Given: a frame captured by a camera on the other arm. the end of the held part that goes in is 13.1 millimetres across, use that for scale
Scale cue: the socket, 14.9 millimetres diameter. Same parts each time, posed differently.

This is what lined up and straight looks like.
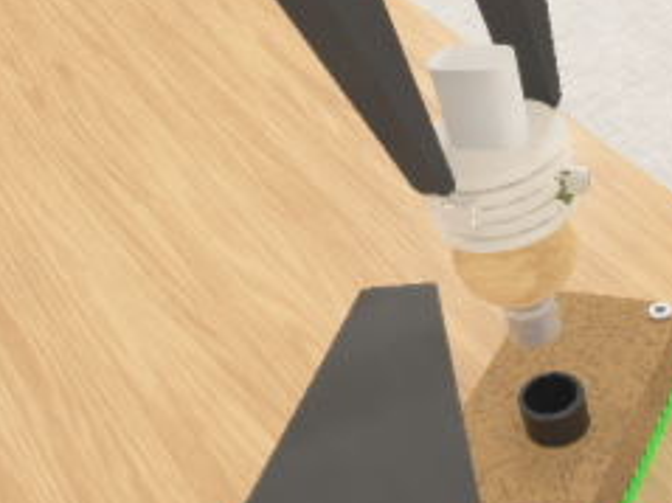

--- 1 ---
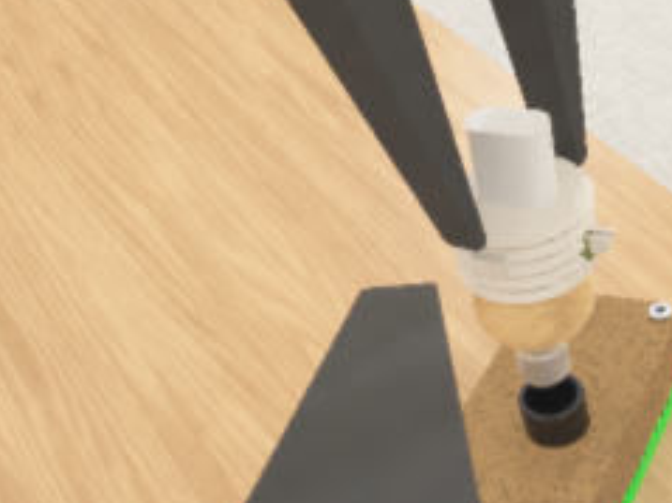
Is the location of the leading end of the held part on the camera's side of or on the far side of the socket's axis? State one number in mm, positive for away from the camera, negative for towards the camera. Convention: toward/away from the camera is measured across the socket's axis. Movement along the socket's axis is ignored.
-1
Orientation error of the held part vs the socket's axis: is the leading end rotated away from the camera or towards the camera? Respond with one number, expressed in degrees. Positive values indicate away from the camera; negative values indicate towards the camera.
2
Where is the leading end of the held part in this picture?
(544, 369)
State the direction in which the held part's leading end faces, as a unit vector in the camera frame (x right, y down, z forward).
[0.19, 0.65, 0.74]

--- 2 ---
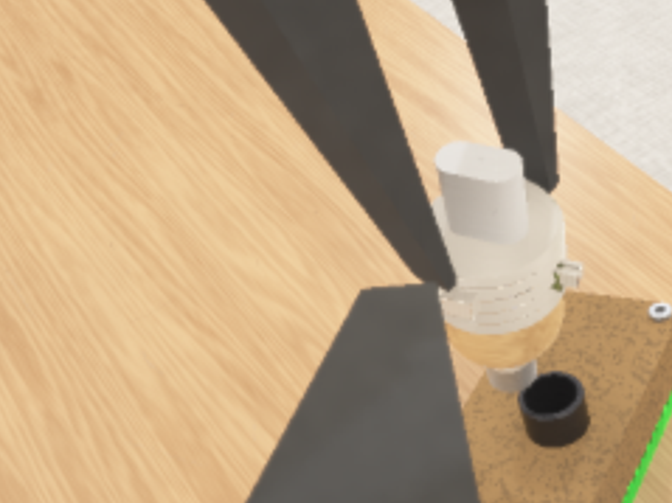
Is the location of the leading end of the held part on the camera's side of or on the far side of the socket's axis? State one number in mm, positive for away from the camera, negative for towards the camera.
1
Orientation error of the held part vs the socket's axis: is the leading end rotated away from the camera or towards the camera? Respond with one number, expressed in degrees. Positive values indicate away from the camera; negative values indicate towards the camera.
11
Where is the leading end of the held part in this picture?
(512, 373)
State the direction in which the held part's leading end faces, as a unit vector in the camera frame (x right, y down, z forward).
[0.16, 0.53, 0.83]

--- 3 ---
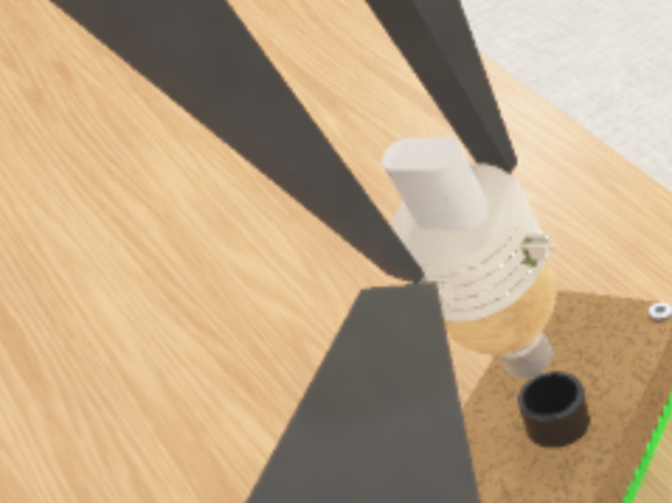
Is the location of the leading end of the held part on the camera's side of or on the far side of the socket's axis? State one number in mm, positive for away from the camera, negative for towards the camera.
4
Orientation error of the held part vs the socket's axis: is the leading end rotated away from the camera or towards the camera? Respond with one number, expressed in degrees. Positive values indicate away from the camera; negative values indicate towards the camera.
7
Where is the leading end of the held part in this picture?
(528, 358)
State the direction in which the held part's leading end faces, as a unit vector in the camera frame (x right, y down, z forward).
[0.38, 0.52, 0.76]

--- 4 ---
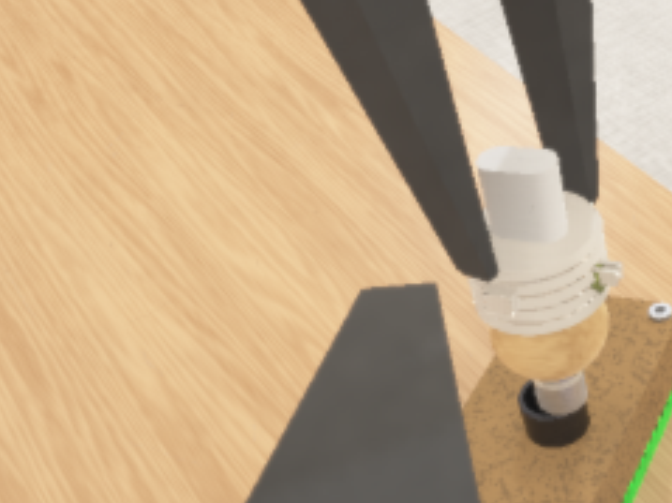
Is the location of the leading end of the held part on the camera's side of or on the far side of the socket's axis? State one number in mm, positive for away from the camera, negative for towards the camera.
-3
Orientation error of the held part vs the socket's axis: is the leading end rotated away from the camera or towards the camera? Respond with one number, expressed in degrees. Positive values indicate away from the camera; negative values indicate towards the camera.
0
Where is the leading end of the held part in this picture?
(562, 397)
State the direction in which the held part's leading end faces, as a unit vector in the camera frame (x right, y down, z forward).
[0.23, 0.66, 0.71]

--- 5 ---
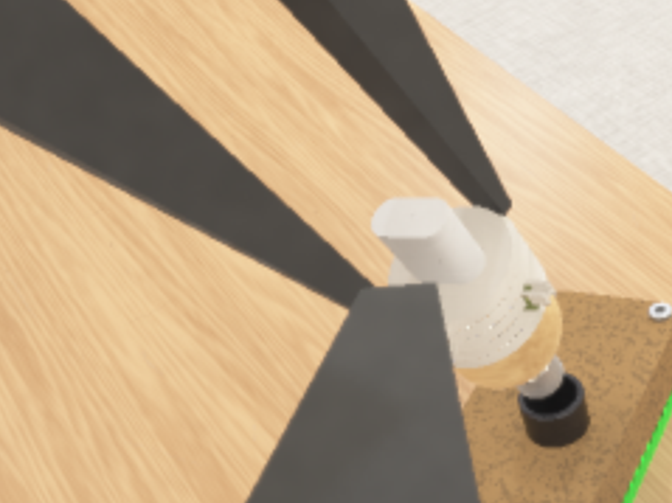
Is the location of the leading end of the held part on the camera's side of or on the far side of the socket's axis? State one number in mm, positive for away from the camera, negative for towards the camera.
-1
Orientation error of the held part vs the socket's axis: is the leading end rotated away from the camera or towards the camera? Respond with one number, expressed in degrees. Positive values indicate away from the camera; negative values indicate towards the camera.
14
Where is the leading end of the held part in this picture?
(540, 376)
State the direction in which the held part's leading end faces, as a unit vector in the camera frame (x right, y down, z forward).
[0.45, 0.39, 0.80]

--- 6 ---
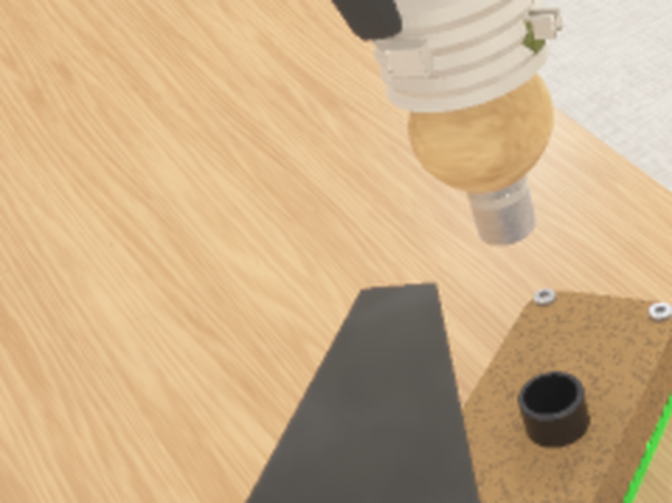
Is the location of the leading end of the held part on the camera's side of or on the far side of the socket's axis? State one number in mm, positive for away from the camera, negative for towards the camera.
-5
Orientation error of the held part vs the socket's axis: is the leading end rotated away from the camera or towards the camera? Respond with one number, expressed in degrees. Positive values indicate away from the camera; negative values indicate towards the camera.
-1
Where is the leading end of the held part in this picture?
(507, 229)
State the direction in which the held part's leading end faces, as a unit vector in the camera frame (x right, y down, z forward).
[0.26, 0.67, 0.69]

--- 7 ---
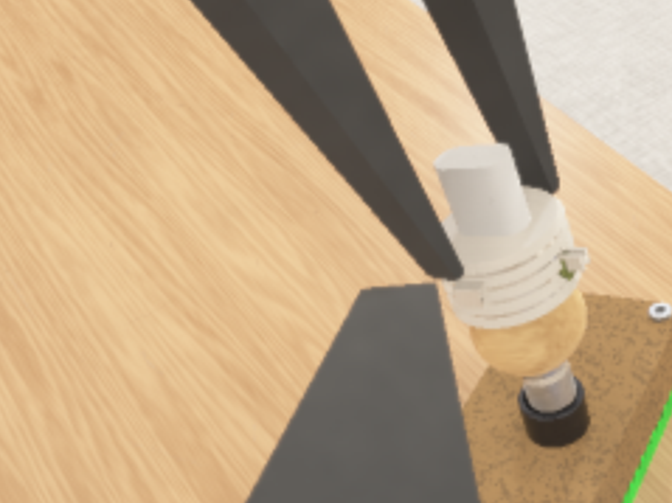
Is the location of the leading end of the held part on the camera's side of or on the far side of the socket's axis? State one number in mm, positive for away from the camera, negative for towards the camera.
-1
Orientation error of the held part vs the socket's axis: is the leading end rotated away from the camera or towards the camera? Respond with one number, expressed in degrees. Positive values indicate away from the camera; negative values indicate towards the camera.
-4
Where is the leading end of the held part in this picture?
(553, 395)
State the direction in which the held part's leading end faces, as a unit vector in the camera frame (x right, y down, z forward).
[0.33, 0.69, 0.65]
